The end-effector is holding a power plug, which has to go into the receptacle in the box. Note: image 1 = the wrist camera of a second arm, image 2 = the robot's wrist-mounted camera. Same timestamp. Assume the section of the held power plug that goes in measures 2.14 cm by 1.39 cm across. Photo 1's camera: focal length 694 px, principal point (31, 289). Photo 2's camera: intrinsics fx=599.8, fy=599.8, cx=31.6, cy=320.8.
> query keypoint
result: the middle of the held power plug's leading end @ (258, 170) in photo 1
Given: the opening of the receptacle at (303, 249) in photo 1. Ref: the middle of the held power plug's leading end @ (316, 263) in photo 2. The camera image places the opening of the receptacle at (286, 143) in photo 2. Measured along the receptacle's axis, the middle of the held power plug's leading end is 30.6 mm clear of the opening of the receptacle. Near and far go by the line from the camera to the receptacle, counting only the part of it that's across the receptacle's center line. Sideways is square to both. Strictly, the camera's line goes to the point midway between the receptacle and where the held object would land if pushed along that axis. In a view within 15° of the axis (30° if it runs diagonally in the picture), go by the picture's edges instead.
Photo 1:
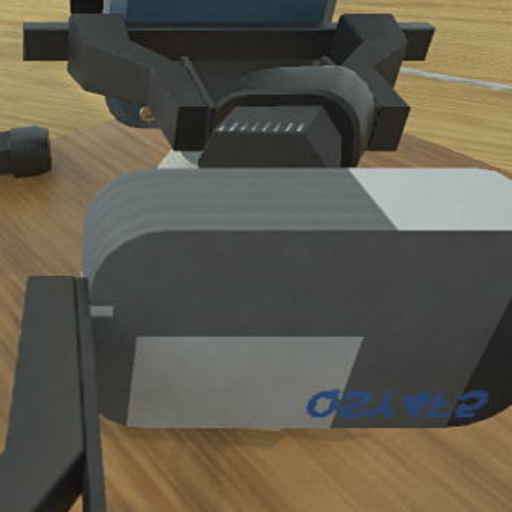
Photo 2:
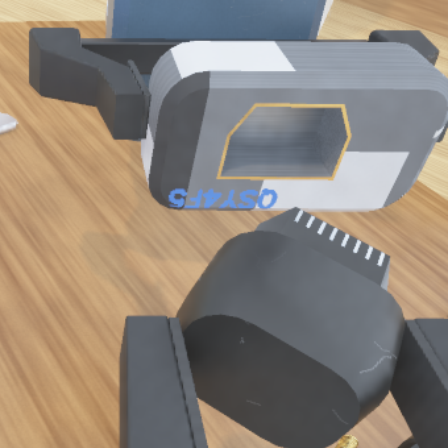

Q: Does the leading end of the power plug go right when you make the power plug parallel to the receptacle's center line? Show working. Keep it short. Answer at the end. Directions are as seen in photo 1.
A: Leading end at (258, 170)
30 mm back along its center line: (304, 107)
If it were straight, that would be at (219, 104)
The difference has a component of 72.2 px right
At about 5.36 px/mm, that's 72.2 / 5.36 = 13.5 mm
Its rear end leans asin(13.5 / 30) = 27° that way, so its leading end points left
So: yes
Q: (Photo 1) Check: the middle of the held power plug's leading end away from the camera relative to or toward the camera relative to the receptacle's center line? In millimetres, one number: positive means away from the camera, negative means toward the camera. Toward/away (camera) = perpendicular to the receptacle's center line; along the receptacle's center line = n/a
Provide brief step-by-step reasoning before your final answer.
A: Photo 1: leading end at (258, 170), receptacle at (303, 249)
Photo 2: leading end at (316, 263), receptacle at (286, 143)
Let g be the gap along the axis, d the offset away from photo 1's camera, and s the offset to the right in photo 1
s ≈ 0.0 mm
In photo 1 it looks 15.3 mm out along the axis: 0.62 g - 0.78 d = 15.3
In photo 2 it looks -4.7 mm across the axis (right is positive): -0.97 d - 0.25 s = -4.7
Solving: g = 30.8 mm, d = 4.8 mm
So: 4.8
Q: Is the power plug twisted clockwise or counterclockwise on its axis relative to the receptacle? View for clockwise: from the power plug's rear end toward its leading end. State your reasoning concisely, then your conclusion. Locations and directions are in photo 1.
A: Across its leading end, its midline runs from (198, 168) to (324, 174)
Matched to the receptacle, that would run from (198, 155) to (322, 187)
So it's rolled about 13° clockwise
So: clockwise
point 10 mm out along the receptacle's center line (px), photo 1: (281, 211)
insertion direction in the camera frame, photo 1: [0.00, 0.59, -0.81]
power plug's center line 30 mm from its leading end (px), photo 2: (259, 383)
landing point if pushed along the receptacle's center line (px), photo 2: (265, 162)
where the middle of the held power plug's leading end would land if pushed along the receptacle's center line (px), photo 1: (318, 273)
